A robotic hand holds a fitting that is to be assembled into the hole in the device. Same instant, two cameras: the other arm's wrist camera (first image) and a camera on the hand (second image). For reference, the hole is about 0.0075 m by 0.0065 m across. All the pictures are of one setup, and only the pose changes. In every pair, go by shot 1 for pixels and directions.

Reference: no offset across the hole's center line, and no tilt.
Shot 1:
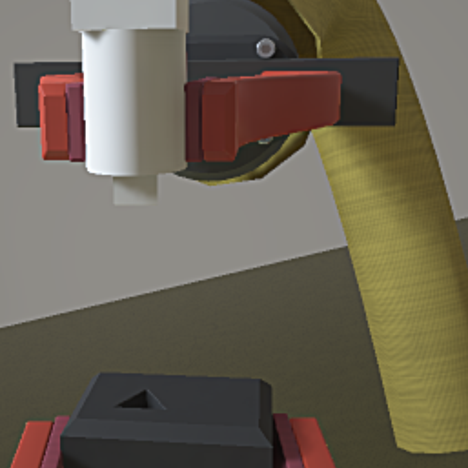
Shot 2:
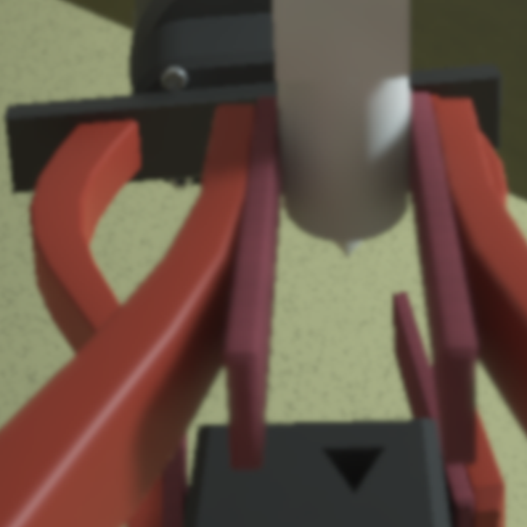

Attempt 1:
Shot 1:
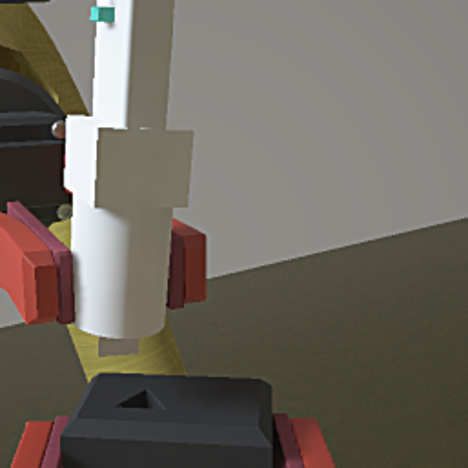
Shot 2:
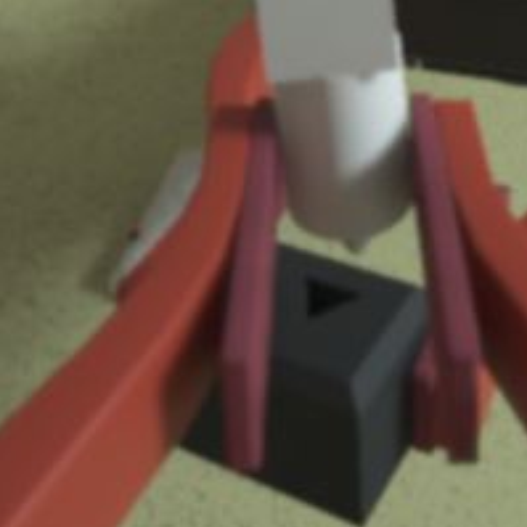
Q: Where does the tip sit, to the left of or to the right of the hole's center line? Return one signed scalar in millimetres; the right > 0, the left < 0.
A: -3.9

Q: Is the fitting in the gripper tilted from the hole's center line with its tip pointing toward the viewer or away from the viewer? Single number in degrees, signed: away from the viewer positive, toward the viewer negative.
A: 1

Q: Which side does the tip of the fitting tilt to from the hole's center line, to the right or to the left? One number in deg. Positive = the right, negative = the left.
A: -5
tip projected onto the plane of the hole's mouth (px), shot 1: (116, 402)

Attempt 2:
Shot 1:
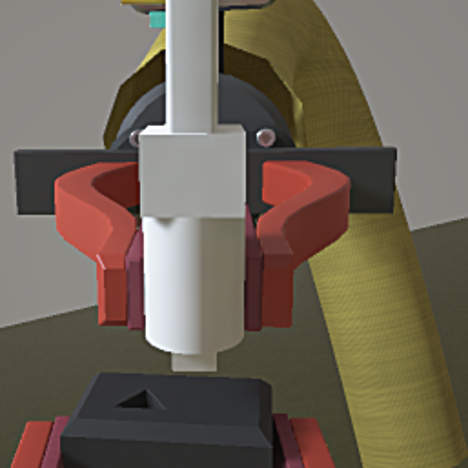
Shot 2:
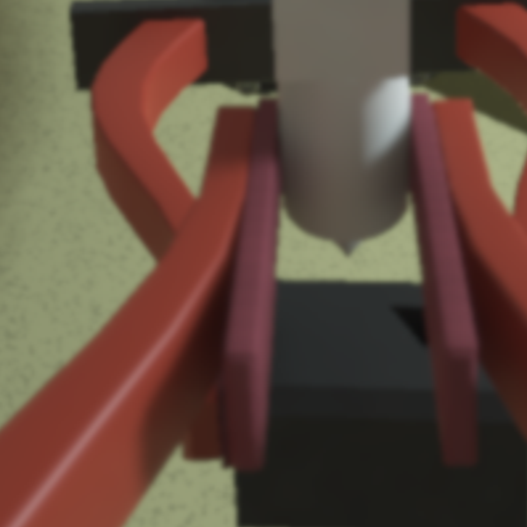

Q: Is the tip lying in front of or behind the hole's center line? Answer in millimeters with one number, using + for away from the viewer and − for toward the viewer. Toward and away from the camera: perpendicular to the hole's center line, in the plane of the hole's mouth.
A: -4.6

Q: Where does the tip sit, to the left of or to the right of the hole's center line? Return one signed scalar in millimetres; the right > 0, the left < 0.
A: 7.7

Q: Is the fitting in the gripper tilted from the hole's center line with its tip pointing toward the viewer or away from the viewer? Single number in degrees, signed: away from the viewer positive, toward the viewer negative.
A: 0

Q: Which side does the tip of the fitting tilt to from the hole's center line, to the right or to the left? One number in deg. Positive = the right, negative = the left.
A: 0
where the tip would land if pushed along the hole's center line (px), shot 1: (195, 414)

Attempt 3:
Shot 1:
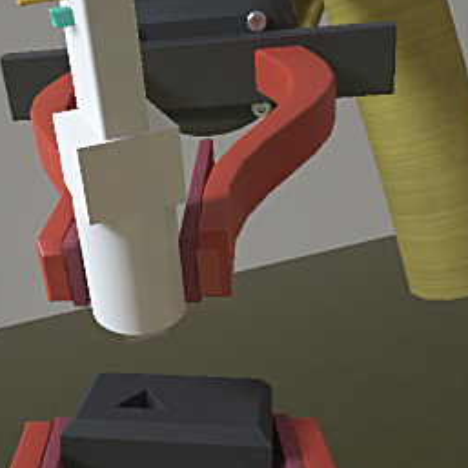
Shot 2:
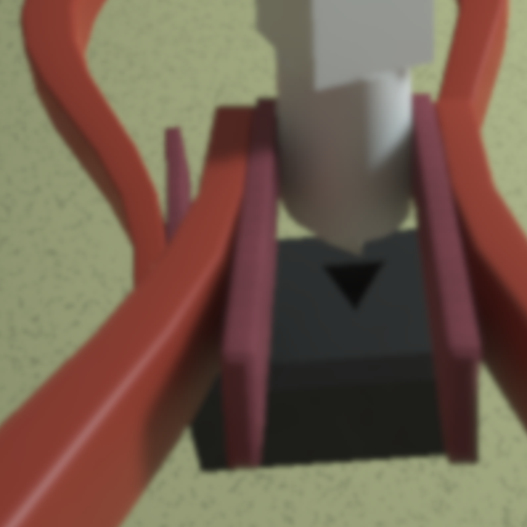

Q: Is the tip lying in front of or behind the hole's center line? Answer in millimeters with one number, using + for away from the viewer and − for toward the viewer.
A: 2.6

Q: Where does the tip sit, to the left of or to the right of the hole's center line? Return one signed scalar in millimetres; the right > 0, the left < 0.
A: 0.5

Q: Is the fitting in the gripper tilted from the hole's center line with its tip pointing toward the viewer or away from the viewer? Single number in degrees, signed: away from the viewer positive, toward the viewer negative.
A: 14

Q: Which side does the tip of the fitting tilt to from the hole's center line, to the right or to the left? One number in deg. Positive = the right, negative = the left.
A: 6
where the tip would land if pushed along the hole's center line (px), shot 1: (145, 393)

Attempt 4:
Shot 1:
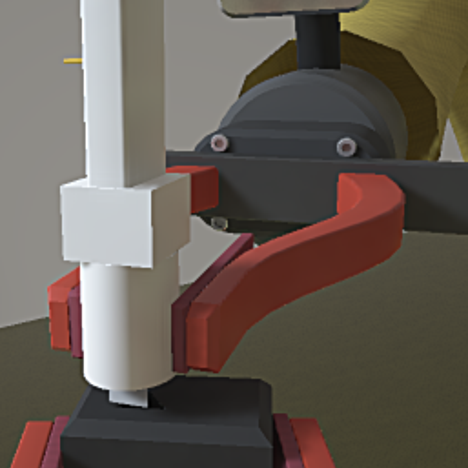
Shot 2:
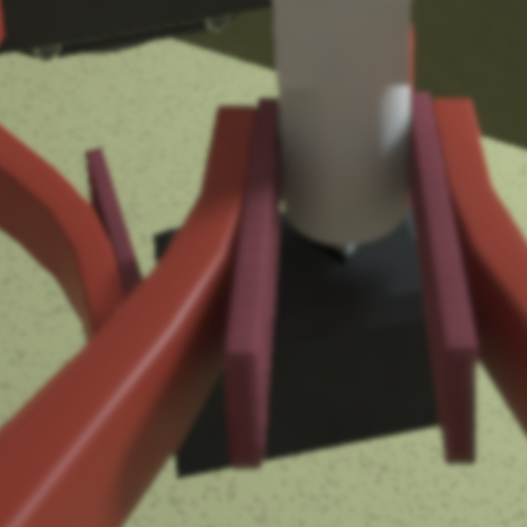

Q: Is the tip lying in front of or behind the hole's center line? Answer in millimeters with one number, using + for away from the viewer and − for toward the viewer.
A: 0.3

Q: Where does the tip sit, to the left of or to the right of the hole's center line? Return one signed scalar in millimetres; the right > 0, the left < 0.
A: -1.4

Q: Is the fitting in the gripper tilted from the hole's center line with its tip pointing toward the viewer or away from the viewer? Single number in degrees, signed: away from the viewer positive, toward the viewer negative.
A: 0

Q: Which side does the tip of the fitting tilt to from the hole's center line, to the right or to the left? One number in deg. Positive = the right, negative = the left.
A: 0
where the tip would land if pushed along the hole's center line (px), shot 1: (132, 400)
